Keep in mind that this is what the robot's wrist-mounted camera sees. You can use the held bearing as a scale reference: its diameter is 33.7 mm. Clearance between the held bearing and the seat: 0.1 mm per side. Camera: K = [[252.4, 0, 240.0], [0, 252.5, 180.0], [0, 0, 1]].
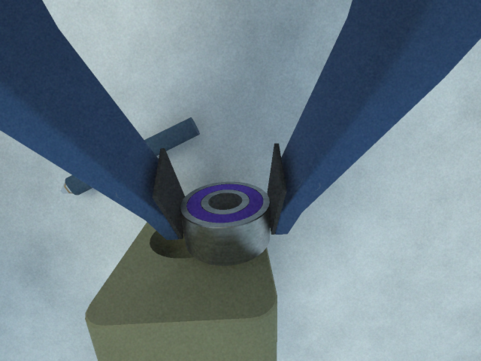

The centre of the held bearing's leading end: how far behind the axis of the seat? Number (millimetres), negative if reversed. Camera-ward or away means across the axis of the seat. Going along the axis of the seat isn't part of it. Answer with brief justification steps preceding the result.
Leading end at (227, 235), seat at (191, 234)
Gap along the axis ≈ 2.8 mm
Pushed straight in, it lands at (228, 241)
Its miss has a component of 11.4 px toward the viewer
Scale that way ≈ 1.25 px/mm
Offset = 11.4 / 1.25 = 9.1 mm
Answer: -9.1
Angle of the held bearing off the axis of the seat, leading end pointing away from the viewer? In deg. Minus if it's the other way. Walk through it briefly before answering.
Leading end at (227, 235)
10 mm back along its center line: (226, 213)
If it were straight, that would be at (226, 212)
The difference has a component of 1.3 px toward the viewer
At about 1.15 px/mm, that's 1.3 / 1.15 = 1.1 mm
Its rear end leans asin(1.1 / 10) = 6° that way, so its leading end points away from the viewer
Answer: +6
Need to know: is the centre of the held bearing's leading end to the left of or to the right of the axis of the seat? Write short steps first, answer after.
Leading end at (227, 235), seat at (191, 234)
Gap along the axis ≈ 2.8 mm
Pushed straight in, it lands at (228, 241)
Its miss has a component of 36.5 px to the right
Scale that way ≈ 2.42 px/mm
Offset = 36.5 / 2.42 = 15.1 mm
Answer: right
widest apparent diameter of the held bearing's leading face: 85 px
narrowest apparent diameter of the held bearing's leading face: 53 px
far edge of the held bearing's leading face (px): (223, 212)
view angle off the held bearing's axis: 53°
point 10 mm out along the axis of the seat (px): (188, 213)
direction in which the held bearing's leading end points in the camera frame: [0.04, 0.90, 0.43]
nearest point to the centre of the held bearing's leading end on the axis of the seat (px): (190, 228)
